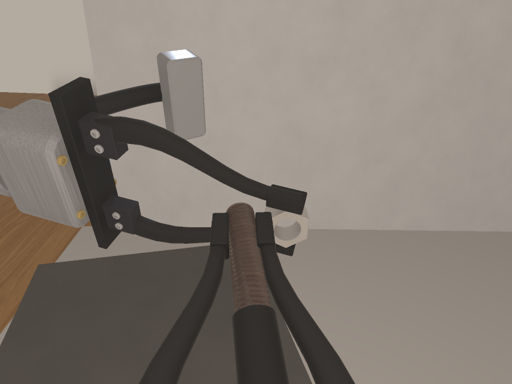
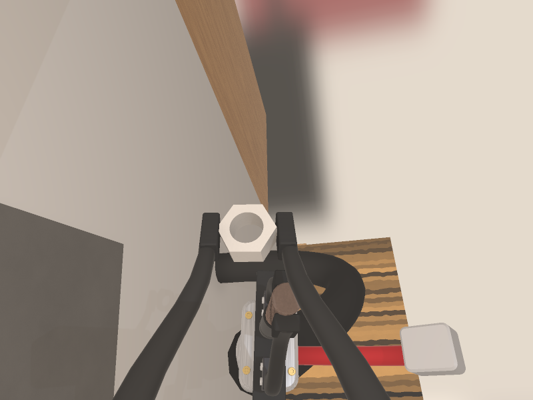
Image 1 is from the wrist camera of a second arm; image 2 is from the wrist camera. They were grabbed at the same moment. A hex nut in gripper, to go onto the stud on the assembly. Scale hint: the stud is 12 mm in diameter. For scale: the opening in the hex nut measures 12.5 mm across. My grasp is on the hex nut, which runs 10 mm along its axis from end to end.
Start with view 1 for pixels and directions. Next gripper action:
Tilt the hex nut's back end 4 degrees to the left and 9 degrees toward the viewer, pivoting on its leading end. Shift the hex nut 18.7 mm to the left and 18.7 mm toward the viewer. Then guide it straight on.
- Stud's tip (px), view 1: (239, 212)
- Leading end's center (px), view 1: (287, 230)
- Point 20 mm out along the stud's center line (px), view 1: (235, 182)
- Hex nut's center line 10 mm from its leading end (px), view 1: (285, 217)
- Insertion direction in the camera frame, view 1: [0.12, 0.65, -0.75]
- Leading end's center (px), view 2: (249, 238)
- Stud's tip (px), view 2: (287, 297)
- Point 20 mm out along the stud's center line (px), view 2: (294, 286)
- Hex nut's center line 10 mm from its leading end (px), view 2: (246, 227)
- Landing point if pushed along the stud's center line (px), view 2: (249, 240)
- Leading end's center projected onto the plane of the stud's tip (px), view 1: (288, 232)
